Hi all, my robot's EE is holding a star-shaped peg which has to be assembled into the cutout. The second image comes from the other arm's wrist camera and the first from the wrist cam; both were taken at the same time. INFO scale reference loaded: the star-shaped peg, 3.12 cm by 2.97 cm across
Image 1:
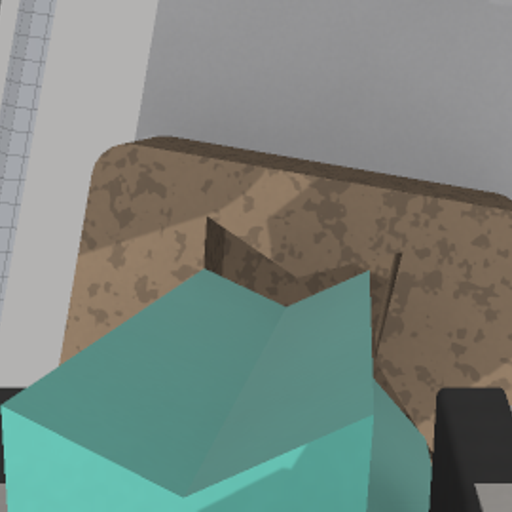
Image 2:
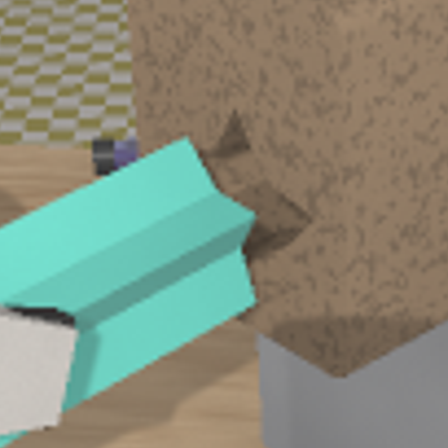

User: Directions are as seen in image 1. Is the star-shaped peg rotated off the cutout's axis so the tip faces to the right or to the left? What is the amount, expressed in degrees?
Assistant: 1° left
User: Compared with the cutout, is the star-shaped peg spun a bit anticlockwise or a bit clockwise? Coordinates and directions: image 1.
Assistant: anticlockwise
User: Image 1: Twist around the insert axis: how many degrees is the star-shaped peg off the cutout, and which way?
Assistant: 10°, counterclockwise
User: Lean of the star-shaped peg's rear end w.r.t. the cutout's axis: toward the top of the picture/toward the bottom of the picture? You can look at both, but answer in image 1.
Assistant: Up
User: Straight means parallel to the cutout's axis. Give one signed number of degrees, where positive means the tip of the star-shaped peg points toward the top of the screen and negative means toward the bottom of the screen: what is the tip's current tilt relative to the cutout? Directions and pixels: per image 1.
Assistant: -3
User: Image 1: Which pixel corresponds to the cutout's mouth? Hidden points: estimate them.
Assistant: (282, 372)
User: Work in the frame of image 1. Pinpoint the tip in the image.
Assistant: (286, 388)
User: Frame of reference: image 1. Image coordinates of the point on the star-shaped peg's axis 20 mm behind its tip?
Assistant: (273, 427)
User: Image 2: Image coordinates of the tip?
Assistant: (206, 222)
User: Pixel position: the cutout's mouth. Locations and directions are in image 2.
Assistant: (240, 211)
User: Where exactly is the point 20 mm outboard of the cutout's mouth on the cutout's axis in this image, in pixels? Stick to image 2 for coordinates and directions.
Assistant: (150, 253)
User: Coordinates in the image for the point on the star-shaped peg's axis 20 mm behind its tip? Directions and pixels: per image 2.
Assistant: (114, 270)
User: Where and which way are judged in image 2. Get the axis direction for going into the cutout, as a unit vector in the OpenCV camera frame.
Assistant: [0.74, -0.33, 0.59]
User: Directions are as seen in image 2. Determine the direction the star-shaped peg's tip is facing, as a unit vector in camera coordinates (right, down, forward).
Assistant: [0.74, -0.38, 0.56]
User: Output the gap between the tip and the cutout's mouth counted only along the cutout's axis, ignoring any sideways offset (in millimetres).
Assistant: 7
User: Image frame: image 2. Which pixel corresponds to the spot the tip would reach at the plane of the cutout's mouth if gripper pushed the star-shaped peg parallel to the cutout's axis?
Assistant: (236, 209)
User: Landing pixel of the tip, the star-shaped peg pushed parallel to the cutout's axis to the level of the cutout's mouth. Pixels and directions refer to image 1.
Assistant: (291, 374)
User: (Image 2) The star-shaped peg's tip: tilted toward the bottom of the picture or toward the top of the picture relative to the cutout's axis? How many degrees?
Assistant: 3° up
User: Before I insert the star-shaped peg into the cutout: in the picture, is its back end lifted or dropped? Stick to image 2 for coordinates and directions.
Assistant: Dropped
